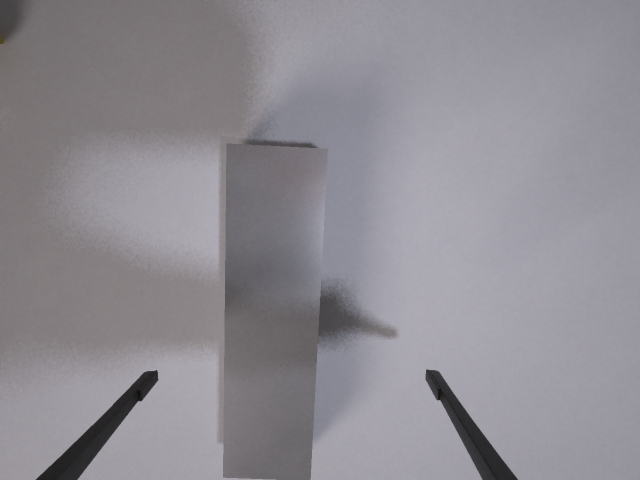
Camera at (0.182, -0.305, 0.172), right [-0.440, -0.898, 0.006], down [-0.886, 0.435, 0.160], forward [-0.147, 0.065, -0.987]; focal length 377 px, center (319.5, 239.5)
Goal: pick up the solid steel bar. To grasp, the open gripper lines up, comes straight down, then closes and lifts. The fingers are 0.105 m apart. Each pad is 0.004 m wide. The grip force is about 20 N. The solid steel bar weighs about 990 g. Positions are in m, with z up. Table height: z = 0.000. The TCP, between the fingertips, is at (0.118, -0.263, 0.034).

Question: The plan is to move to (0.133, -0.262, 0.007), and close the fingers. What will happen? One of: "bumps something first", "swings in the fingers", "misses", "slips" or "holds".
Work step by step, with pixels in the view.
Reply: Open fingertips: (165, 318) and (394, 318)
Their height above the table: 0.007 m
Way in: clear.
The fingers overlap it by 0.016 m from their tips.
Width at the pads: 0.039 m
Once gripped, the pads press on it head-on.
Weight: about 990 g
Center of mass: (274, 315), 0.004 m horizontally from the middle of where it's gripped
The pads can hold that.
Answer: holds

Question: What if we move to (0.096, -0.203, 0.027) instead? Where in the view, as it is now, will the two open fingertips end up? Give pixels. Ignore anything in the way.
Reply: (69, 466) and (314, 465)
